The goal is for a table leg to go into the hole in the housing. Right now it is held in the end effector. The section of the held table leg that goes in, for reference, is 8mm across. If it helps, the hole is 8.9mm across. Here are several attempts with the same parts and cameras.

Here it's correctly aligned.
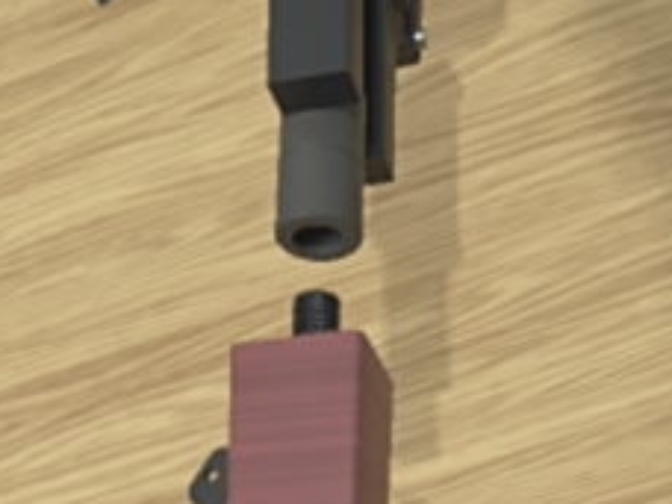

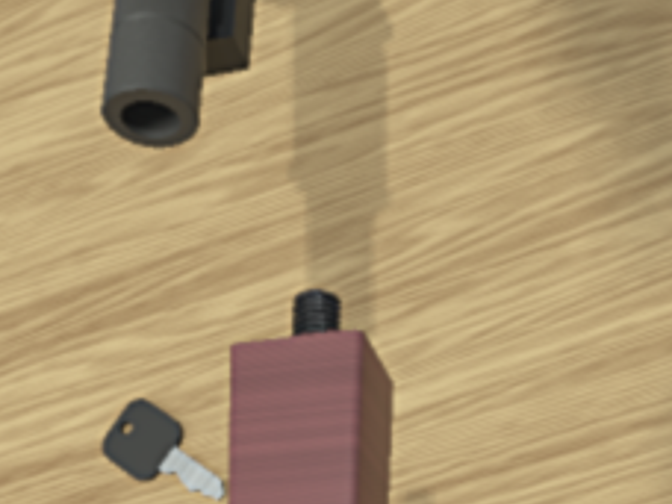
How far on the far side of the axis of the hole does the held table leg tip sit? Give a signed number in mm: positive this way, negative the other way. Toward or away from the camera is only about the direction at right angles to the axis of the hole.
15.7

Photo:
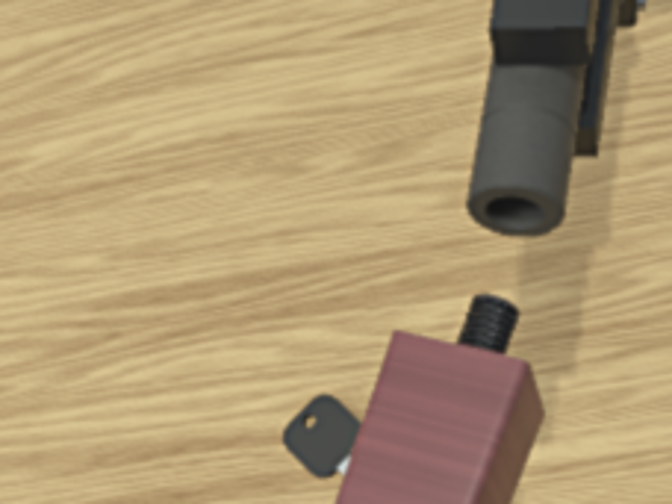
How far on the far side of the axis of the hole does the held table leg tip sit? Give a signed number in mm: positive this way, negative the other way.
9.9

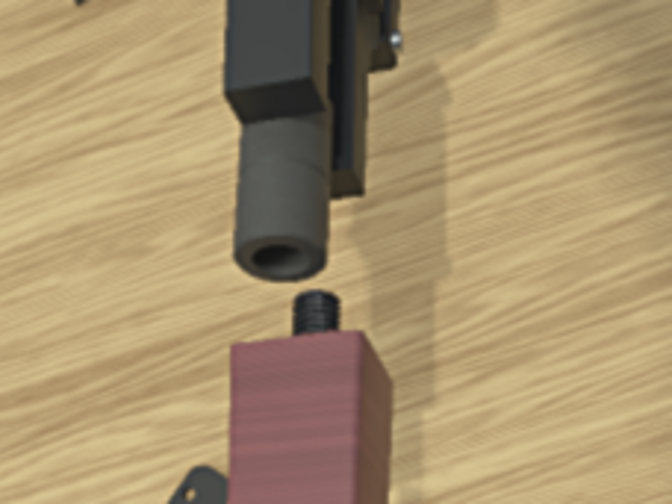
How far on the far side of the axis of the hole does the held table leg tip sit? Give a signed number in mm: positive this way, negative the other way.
10.0

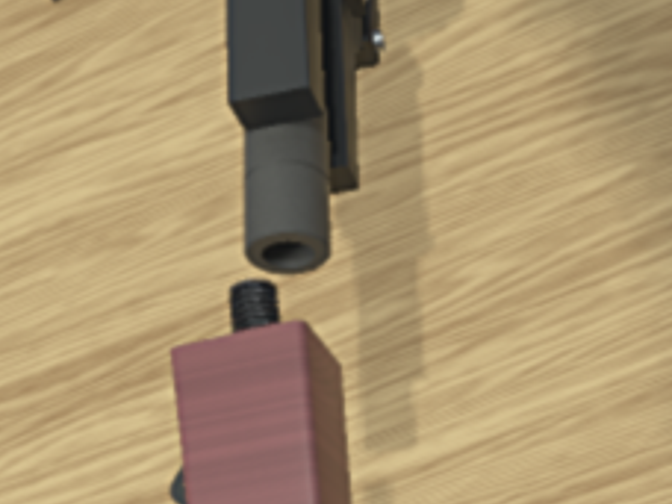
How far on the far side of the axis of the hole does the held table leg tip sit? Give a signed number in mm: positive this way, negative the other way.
-7.4

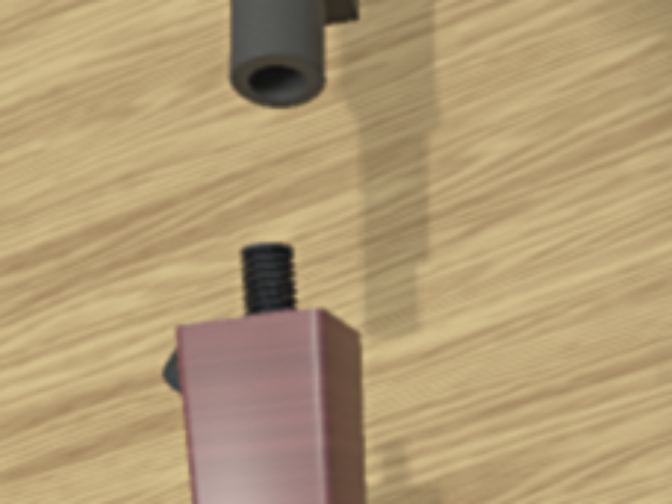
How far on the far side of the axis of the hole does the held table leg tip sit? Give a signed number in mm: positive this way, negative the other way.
-2.4

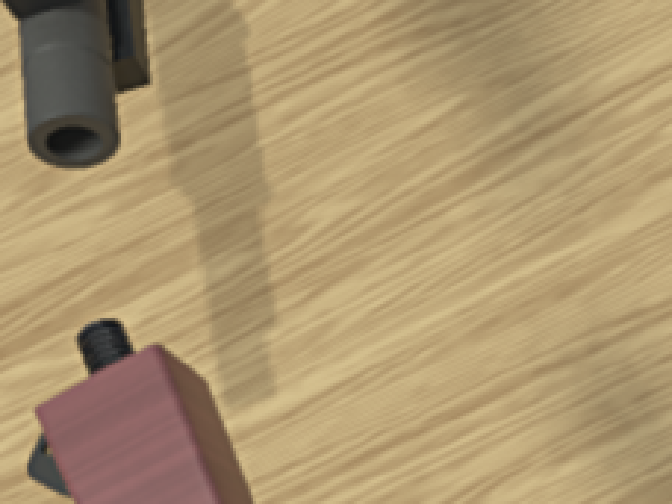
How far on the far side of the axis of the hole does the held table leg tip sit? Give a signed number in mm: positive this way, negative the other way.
6.7

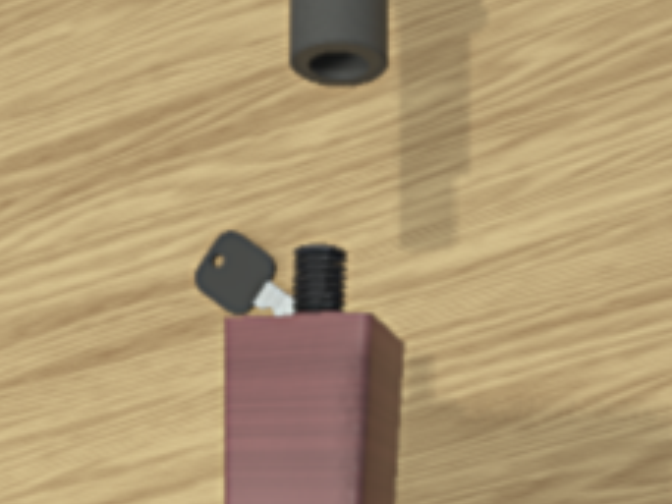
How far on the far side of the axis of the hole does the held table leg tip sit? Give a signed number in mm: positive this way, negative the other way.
0.5
